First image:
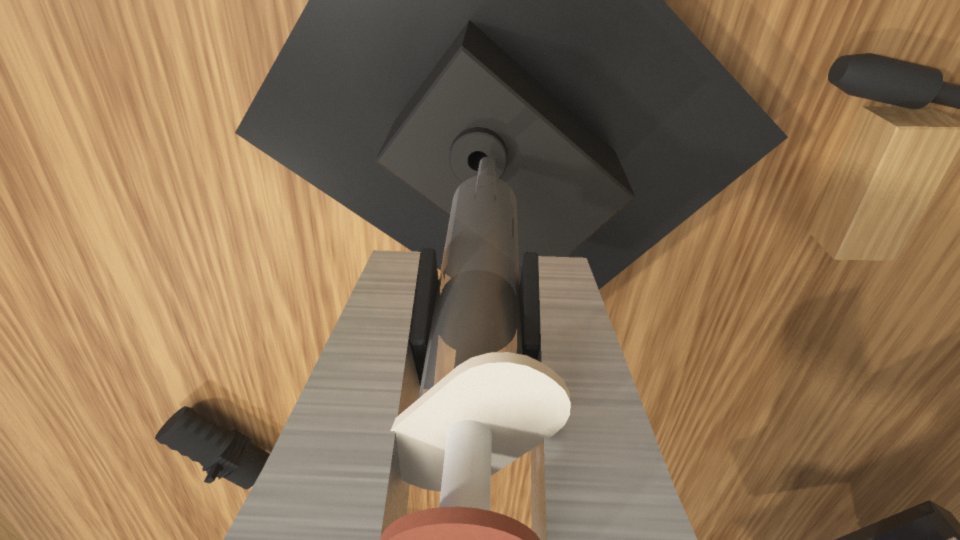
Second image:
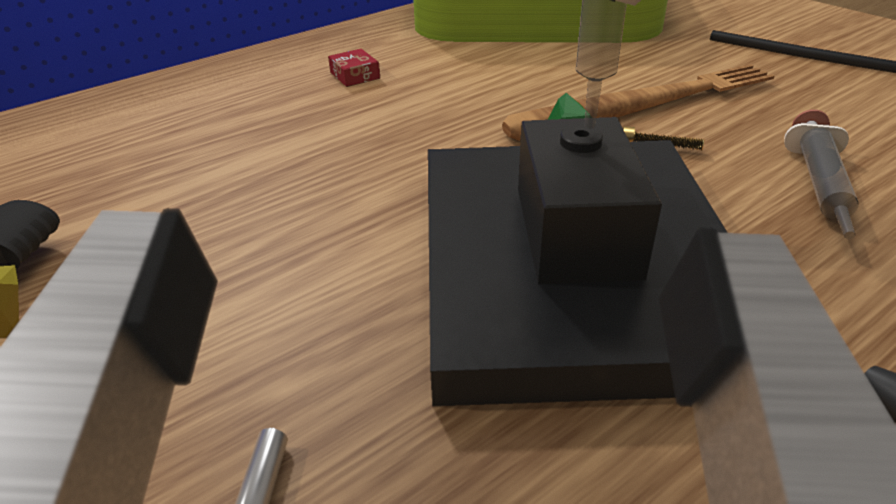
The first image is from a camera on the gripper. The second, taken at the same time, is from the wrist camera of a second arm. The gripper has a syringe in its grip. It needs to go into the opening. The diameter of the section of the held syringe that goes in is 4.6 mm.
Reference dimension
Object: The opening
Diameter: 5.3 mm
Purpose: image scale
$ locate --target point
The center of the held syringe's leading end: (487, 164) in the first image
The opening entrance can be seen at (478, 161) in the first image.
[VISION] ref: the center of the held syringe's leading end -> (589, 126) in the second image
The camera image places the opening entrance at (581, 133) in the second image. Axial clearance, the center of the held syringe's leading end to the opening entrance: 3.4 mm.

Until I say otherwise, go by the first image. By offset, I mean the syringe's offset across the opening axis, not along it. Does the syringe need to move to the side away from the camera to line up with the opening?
Yes
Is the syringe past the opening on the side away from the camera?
No
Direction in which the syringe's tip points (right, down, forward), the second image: [0.03, 0.80, 0.61]
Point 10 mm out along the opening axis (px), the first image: (476, 179)
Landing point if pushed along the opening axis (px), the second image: (588, 135)
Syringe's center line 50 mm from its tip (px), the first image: (478, 294)
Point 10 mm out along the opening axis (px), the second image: (584, 106)
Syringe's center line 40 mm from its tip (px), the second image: (603, 7)
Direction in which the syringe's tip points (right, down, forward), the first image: [0.04, -0.58, 0.81]
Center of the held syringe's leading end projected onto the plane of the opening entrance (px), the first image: (487, 158)
